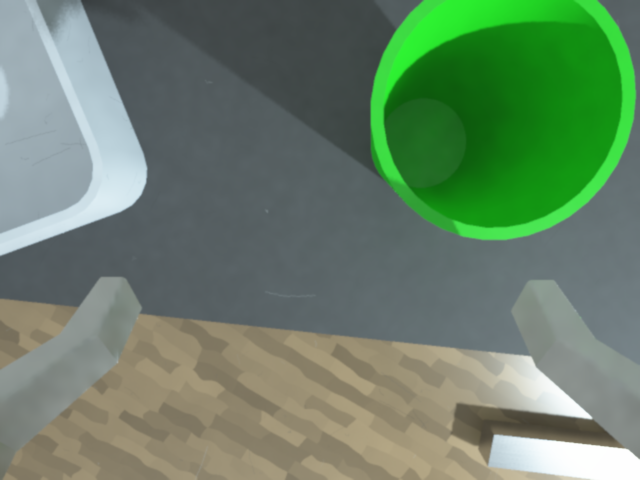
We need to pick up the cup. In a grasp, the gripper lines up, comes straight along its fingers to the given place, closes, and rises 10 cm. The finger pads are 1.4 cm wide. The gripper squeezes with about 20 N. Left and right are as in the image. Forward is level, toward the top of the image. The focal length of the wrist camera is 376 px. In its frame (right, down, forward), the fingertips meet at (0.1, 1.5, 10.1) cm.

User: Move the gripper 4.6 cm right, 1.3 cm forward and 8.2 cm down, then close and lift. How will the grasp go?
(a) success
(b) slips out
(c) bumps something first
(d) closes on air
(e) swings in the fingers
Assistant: d
